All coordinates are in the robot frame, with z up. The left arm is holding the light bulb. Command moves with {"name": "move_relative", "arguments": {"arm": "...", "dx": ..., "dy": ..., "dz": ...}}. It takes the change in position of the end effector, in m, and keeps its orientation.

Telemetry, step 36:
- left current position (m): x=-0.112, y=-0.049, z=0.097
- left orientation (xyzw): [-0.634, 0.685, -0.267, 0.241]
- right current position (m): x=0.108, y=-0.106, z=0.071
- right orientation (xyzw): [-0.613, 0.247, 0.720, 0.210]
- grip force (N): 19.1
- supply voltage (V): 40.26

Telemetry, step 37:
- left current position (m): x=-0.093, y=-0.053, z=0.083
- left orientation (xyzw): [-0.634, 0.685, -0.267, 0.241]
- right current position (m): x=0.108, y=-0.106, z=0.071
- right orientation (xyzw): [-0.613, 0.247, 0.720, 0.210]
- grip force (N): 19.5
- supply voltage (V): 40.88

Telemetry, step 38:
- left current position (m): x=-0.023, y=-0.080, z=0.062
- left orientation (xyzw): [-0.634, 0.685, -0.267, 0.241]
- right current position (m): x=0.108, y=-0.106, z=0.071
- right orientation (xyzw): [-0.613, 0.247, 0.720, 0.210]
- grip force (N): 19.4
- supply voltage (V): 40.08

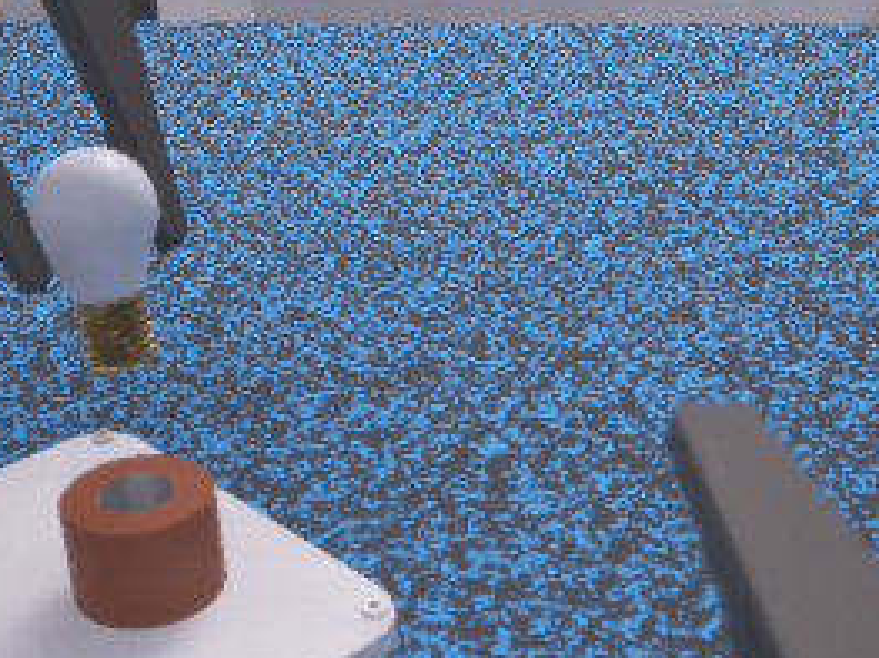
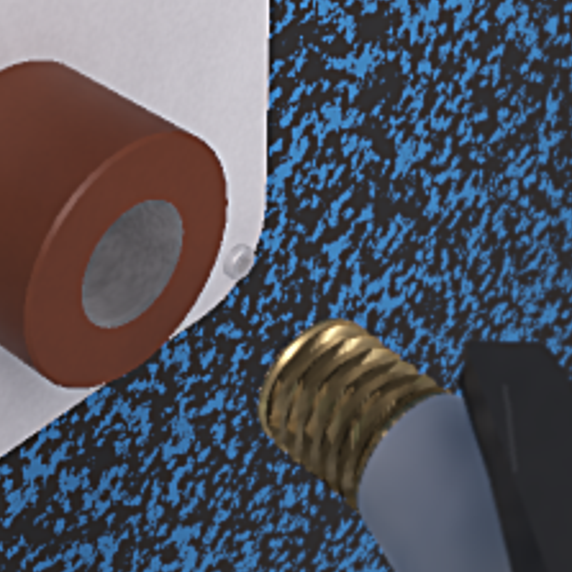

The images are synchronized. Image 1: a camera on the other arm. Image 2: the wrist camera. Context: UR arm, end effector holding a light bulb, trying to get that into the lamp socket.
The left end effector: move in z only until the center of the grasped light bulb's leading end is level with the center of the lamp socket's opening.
{"name": "move_relative", "arguments": {"arm": "left", "dx": 0.000, "dy": 0.000, "dz": -0.023}}
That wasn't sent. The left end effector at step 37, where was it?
x=-0.093, y=-0.053, z=0.083
